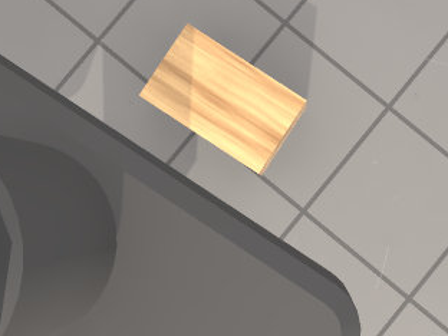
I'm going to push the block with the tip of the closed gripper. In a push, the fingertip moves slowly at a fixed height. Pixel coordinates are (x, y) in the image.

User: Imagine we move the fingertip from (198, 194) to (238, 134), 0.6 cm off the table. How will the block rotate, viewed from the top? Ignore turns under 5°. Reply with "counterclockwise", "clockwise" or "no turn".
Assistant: counterclockwise
